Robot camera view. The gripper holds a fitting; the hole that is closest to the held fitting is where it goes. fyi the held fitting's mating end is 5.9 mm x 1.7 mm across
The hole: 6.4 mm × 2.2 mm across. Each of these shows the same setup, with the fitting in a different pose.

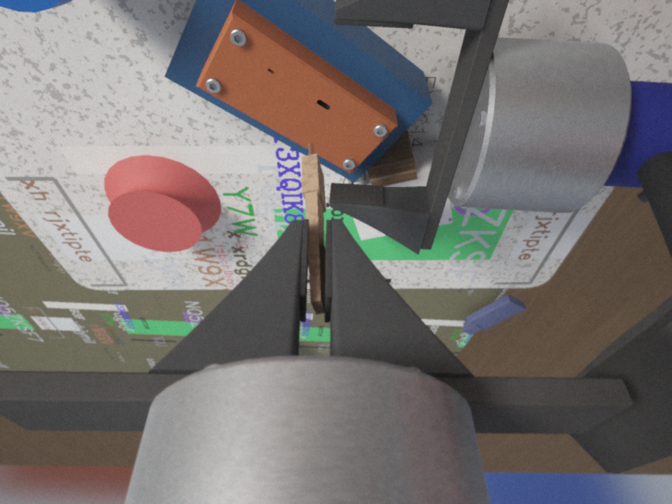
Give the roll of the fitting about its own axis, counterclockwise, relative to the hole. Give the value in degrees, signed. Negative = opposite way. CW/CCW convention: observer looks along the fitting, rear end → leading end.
-42
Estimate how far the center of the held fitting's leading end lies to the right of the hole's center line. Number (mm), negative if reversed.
-3.9
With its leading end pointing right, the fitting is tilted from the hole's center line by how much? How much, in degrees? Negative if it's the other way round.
-3
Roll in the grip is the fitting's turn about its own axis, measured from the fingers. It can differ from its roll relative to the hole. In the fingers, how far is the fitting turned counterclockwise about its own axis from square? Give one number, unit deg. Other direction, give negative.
15
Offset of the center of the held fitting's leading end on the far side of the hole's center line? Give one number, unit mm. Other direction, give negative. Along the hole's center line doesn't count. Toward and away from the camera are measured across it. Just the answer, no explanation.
1.4
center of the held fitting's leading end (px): x=312, y=148
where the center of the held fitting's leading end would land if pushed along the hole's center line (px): x=314, y=107
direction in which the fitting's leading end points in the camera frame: [-0.06, -0.75, 0.66]
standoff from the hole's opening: 27.9 mm

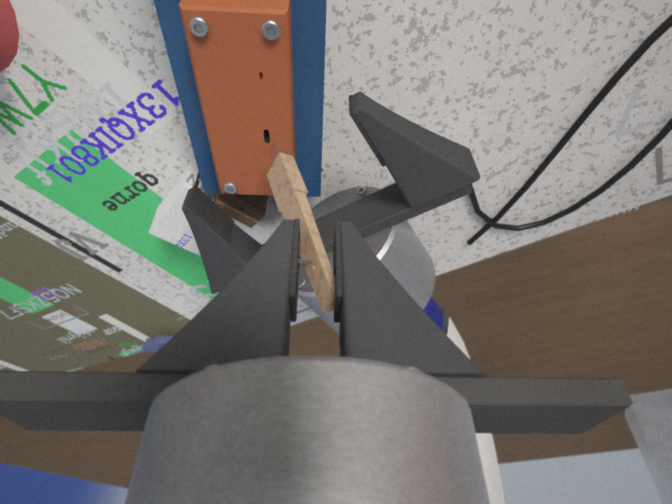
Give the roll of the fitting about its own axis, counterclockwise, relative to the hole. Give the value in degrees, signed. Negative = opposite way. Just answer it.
-29
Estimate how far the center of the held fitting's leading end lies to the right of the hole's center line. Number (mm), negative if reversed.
2.9
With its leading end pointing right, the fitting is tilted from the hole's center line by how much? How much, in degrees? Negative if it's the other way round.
-17
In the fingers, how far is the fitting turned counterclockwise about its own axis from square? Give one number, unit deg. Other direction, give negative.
-29
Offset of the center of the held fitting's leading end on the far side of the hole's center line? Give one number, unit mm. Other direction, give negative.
-4.9
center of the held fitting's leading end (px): x=272, y=147
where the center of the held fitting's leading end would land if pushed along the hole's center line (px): x=275, y=127
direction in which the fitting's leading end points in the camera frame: [-0.31, -0.74, 0.59]
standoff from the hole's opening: 12.5 mm

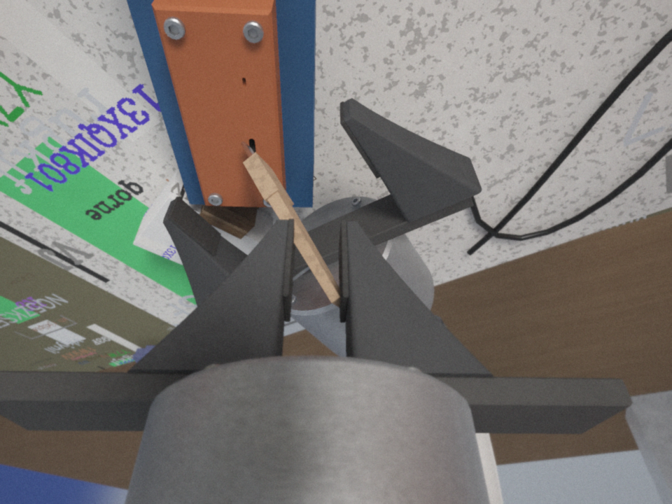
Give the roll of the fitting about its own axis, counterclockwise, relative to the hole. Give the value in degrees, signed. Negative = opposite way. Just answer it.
30
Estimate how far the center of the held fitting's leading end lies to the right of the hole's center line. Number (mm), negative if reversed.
-2.1
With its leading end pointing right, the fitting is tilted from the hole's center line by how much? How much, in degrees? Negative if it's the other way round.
-27
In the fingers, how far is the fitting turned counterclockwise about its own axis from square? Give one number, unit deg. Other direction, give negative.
29
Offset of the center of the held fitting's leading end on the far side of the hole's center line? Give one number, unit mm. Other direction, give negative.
-1.5
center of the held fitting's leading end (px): x=246, y=146
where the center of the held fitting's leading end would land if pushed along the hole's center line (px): x=247, y=141
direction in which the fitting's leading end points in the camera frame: [-0.46, -0.73, 0.51]
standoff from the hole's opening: 3.1 mm

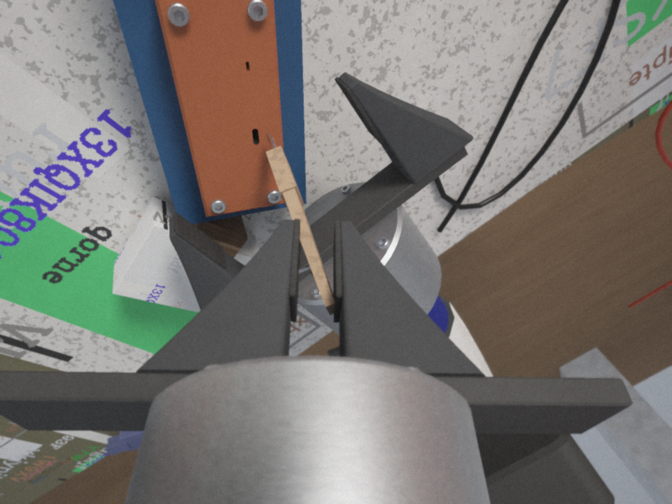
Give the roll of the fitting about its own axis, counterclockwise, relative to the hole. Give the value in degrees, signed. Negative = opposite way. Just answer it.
17
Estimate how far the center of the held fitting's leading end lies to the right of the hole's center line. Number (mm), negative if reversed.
4.7
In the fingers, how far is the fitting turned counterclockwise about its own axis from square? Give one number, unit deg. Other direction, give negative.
15
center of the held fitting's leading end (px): x=270, y=138
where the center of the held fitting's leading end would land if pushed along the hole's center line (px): x=268, y=134
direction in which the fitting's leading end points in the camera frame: [-0.31, -0.79, 0.52]
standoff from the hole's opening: 3.4 mm

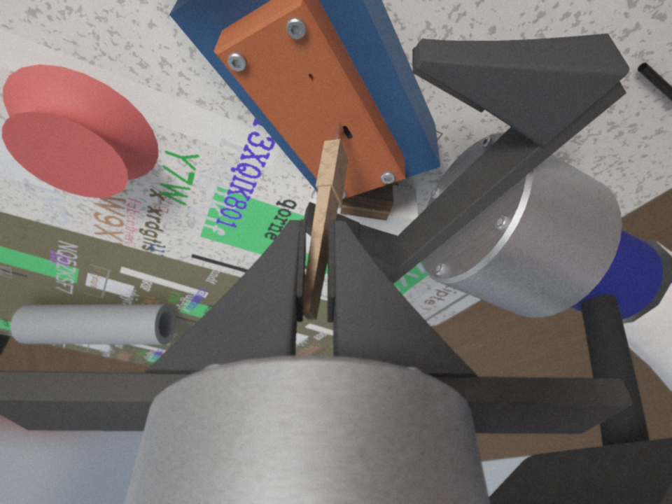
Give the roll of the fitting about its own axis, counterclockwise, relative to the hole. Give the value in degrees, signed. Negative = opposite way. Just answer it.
-13
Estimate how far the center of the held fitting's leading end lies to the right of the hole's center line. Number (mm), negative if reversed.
-2.5
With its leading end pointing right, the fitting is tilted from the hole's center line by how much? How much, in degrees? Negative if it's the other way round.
4
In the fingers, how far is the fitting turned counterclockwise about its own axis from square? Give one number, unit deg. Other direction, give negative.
20
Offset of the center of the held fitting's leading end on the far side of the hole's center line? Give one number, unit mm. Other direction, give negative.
-3.9
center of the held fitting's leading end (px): x=340, y=127
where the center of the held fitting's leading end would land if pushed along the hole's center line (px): x=340, y=123
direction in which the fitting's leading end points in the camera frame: [0.13, -0.87, 0.48]
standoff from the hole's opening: 2.4 mm

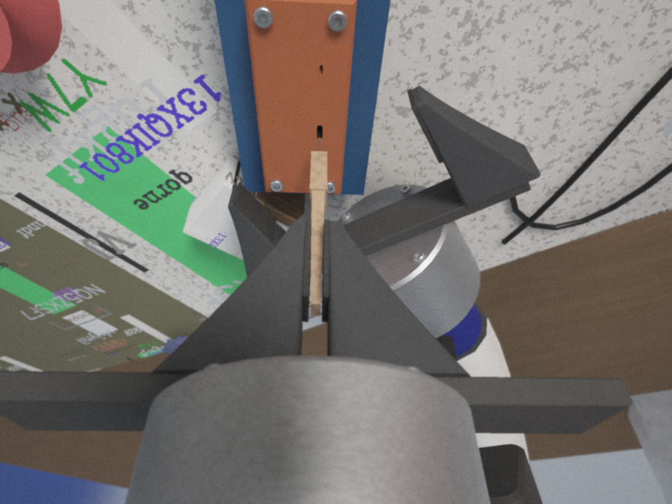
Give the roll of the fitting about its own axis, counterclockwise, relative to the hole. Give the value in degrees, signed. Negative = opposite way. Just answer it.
0
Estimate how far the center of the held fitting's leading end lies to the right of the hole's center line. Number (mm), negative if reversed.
0.0
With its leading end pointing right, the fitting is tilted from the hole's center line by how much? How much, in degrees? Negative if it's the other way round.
0
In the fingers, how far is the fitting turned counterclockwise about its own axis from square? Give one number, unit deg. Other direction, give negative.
0
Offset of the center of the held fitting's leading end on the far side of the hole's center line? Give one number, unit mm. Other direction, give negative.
0.0
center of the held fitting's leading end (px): x=319, y=143
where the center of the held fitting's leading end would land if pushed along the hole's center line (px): x=319, y=132
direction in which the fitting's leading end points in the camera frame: [-0.01, -0.78, 0.62]
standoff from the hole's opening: 7.2 mm

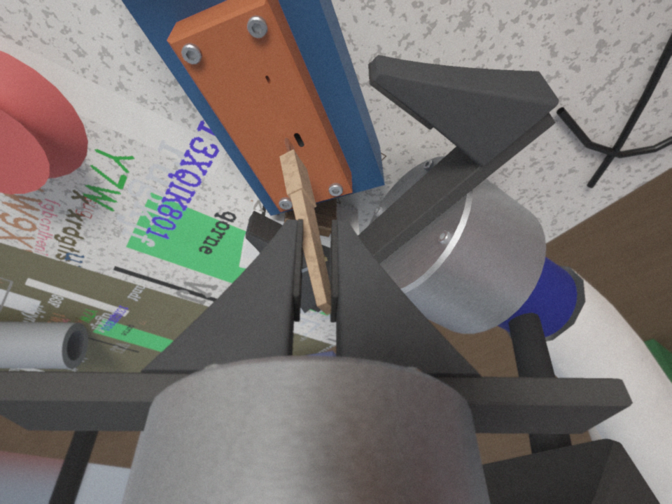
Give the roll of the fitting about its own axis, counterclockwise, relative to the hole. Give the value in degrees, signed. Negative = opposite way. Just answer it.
4
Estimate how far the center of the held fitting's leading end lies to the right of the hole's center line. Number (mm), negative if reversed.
-3.5
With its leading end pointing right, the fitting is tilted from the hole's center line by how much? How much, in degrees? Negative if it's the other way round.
-11
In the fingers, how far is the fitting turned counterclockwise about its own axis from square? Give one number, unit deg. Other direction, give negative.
27
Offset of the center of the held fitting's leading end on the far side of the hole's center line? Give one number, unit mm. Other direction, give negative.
1.6
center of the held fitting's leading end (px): x=289, y=143
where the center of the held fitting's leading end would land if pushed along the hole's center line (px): x=289, y=142
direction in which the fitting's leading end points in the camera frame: [-0.20, -0.78, 0.60]
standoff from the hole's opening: 0.5 mm

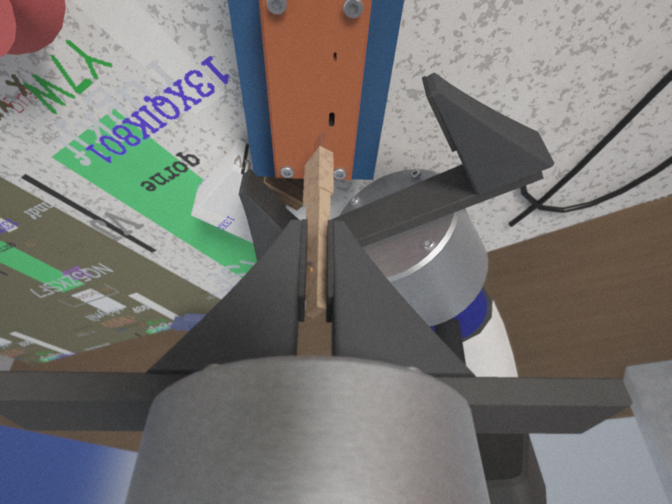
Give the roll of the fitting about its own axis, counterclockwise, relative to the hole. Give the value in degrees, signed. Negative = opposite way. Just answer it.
-30
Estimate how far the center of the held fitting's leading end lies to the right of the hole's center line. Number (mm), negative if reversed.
-4.6
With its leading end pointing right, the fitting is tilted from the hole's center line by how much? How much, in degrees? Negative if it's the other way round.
0
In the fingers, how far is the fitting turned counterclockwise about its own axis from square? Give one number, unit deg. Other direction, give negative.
-30
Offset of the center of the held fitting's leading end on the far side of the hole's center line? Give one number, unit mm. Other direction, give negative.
1.5
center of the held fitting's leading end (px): x=319, y=138
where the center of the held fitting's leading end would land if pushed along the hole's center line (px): x=319, y=122
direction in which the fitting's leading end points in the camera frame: [-0.01, -0.81, 0.58]
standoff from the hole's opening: 9.3 mm
